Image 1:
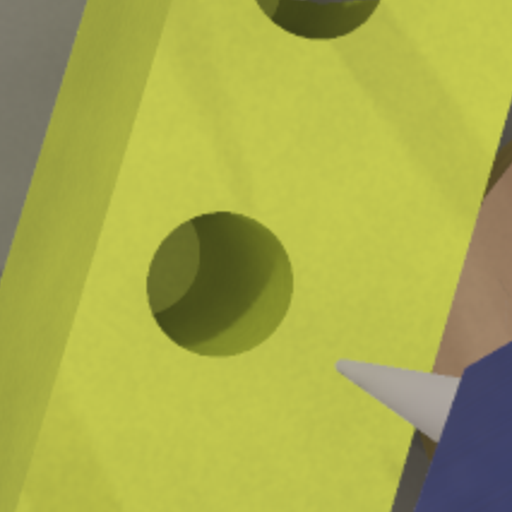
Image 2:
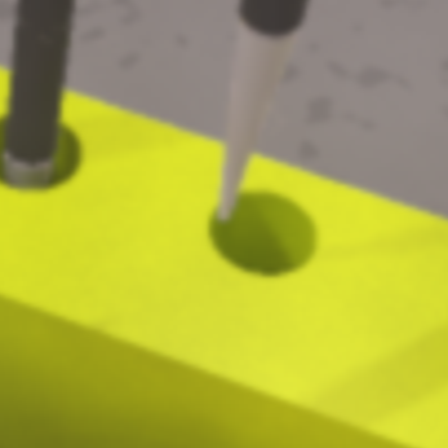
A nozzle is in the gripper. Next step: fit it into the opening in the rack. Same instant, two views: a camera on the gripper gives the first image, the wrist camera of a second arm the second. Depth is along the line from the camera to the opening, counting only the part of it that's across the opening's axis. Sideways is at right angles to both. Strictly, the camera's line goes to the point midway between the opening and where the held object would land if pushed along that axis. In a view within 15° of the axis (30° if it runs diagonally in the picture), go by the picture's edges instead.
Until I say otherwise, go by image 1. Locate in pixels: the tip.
(342, 365)

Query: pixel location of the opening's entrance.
(221, 284)

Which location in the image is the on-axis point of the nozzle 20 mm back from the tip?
(423, 399)

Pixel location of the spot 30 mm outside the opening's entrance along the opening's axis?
(324, 321)

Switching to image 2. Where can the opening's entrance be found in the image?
(262, 232)

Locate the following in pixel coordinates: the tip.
(223, 216)

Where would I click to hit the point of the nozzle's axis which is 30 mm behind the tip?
(264, 43)

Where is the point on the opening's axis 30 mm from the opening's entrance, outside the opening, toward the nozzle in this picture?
(305, 71)

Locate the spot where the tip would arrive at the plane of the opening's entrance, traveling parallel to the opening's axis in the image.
(209, 274)

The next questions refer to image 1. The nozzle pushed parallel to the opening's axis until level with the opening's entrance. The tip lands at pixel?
(301, 349)

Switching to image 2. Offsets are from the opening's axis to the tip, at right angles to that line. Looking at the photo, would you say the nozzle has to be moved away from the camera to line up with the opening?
Yes

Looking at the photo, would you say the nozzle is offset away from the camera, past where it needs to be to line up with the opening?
No

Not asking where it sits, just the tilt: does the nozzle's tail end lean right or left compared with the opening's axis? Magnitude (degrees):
0°
